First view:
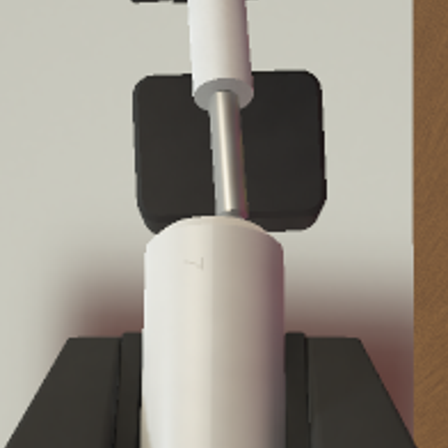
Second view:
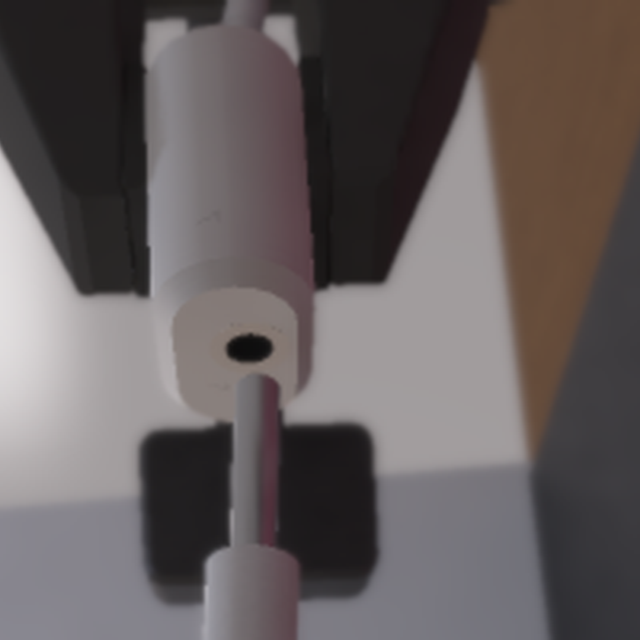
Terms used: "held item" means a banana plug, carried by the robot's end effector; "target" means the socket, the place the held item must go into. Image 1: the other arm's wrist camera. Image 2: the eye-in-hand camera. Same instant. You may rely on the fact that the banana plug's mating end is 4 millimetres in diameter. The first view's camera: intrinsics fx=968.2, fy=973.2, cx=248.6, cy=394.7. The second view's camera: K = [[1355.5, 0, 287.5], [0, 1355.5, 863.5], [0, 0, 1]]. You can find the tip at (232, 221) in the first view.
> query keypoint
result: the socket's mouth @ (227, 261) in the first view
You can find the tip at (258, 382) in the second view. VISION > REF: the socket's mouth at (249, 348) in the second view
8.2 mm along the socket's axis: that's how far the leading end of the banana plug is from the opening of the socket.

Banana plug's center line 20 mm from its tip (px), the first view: (222, 82)
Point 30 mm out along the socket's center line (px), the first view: (228, 36)
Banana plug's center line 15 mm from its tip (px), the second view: (253, 535)
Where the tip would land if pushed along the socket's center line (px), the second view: (254, 301)
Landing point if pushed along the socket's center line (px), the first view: (232, 283)
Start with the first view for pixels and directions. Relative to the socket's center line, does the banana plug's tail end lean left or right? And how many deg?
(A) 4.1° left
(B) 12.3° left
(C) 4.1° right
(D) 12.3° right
A
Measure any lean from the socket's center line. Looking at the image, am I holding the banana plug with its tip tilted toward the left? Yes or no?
No
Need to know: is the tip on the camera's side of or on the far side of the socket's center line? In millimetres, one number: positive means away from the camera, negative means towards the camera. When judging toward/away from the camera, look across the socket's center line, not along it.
6.8
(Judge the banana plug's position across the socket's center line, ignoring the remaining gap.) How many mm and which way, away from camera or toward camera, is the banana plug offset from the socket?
6.8 mm away from the camera.
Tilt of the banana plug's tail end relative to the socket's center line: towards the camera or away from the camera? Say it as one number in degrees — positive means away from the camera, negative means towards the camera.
1.5
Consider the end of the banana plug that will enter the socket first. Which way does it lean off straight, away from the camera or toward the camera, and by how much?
Toward the camera, 1.5°
